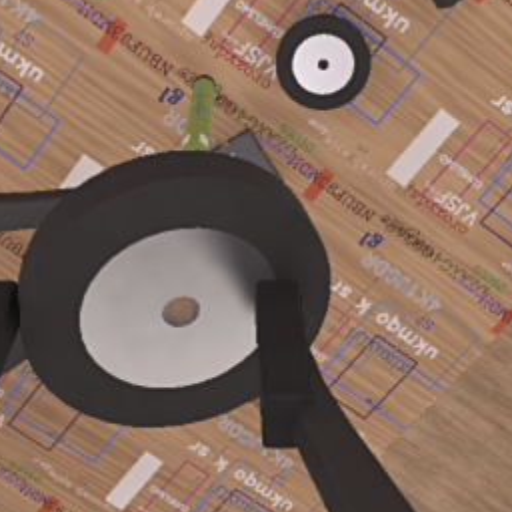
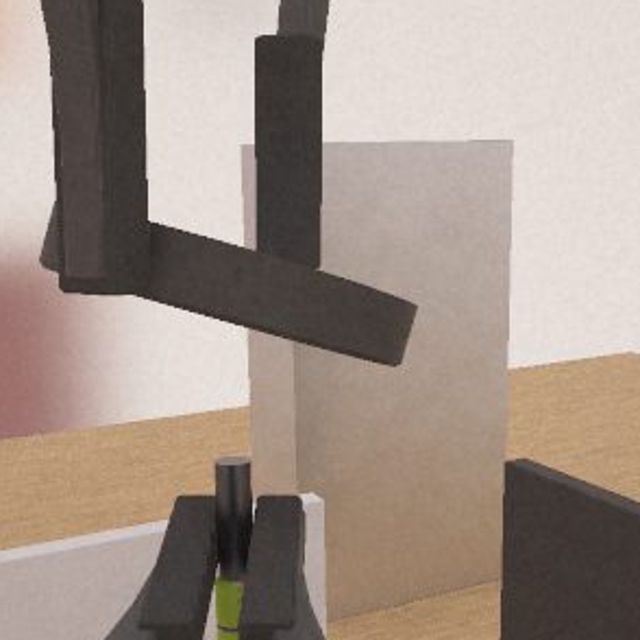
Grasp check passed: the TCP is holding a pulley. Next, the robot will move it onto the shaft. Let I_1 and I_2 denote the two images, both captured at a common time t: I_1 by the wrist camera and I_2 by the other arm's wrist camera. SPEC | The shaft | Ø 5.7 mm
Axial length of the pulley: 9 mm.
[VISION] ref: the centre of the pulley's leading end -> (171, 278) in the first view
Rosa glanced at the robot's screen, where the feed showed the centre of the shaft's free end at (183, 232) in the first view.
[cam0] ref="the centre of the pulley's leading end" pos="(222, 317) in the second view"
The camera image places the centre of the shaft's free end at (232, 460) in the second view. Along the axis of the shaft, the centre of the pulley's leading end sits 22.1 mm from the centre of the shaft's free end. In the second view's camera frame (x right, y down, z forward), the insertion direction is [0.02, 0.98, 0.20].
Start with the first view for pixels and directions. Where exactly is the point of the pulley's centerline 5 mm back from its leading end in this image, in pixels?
(176, 296)
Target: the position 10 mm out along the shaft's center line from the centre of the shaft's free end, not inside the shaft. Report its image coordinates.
(180, 252)
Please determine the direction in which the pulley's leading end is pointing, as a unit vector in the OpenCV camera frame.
[-0.23, -0.50, 0.83]
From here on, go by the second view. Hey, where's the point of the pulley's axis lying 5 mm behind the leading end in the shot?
(231, 285)
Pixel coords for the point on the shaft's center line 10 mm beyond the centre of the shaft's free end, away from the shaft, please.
(230, 396)
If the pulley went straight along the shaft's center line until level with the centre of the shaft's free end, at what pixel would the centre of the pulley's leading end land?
(228, 462)
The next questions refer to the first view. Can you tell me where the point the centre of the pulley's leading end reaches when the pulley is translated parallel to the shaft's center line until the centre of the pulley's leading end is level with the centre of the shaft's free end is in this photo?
(179, 231)
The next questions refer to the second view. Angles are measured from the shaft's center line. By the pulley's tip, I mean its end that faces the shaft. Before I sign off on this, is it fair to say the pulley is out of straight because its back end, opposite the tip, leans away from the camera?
Yes
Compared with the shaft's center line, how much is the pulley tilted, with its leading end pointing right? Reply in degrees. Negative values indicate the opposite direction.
-17.5
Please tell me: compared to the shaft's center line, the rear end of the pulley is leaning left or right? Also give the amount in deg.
17.5 degrees right
